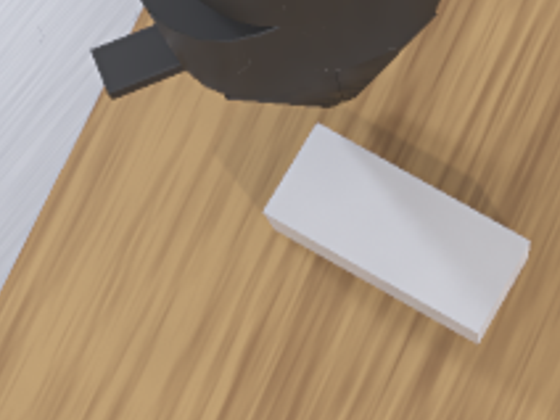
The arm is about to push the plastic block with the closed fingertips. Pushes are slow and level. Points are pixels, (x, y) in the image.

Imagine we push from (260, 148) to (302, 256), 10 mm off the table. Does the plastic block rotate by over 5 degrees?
Yes.
